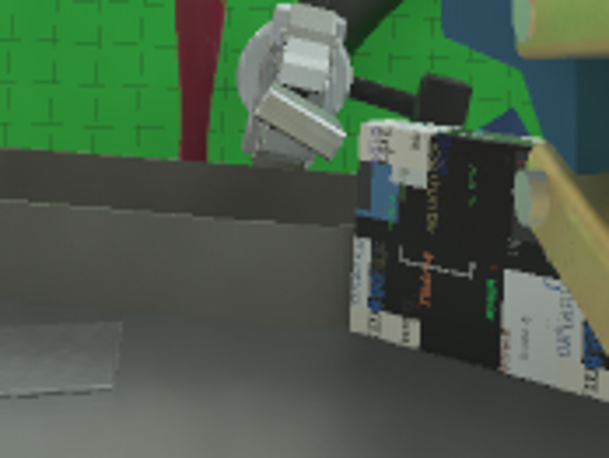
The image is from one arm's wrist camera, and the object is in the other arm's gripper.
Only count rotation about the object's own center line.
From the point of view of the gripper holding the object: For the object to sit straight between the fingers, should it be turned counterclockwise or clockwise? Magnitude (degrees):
19 degrees clockwise
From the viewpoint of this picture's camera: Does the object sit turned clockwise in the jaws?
yes
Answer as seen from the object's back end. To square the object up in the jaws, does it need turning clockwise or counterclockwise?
clockwise
